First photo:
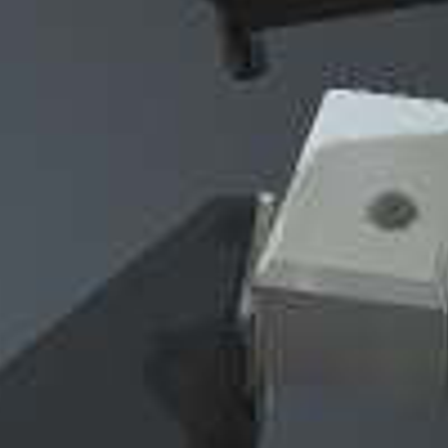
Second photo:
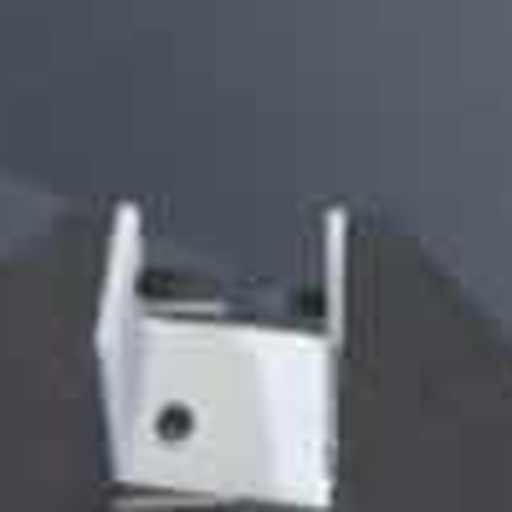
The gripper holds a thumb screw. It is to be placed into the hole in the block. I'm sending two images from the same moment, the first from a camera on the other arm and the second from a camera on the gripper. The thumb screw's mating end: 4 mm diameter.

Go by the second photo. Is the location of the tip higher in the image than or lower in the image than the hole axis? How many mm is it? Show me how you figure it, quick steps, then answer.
Tip at (259, 295), hole at (173, 424)
Gap along the axis ≈ 9.4 mm
Pushed straight in, it lands at (261, 295)
Its miss has a component of 128.5 px toward the top of the picture
Scale that way ≈ 8.83 px/mm
Offset = 128.5 / 8.83 = 14.6 mm
Answer: 14.6 mm higher
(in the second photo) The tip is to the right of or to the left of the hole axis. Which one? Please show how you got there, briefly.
Tip at (259, 295), hole at (173, 424)
Gap along the axis ≈ 9.4 mm
Pushed straight in, it lands at (261, 295)
Its miss has a component of 85.8 px to the right
Scale that way ≈ 8.86 px/mm
Offset = 85.8 / 8.86 = 9.7 mm
Answer: right
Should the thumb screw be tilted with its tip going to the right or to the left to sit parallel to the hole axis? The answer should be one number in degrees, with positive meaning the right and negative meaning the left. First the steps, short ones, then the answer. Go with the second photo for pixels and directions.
Tip at (259, 295)
30 mm back along its center line: (229, 292)
If it were straight, that would be at (249, 296)
The difference has a component of 19.9 px to the left
At about 11.39 px/mm, that's 19.9 / 11.39 = 1.7 mm
Its back end leans asin(1.7 / 30) = 3° that way, so its tip points to the right
Answer: -3
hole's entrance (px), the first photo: (392, 210)
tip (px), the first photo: (247, 67)
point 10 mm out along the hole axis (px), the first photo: (388, 134)
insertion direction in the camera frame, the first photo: [-0.04, 0.74, 0.67]
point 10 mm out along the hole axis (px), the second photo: (165, 432)
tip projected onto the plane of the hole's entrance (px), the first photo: (258, 138)
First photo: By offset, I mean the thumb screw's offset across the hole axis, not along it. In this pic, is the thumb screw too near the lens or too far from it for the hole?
Too far
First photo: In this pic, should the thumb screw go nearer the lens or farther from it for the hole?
Nearer
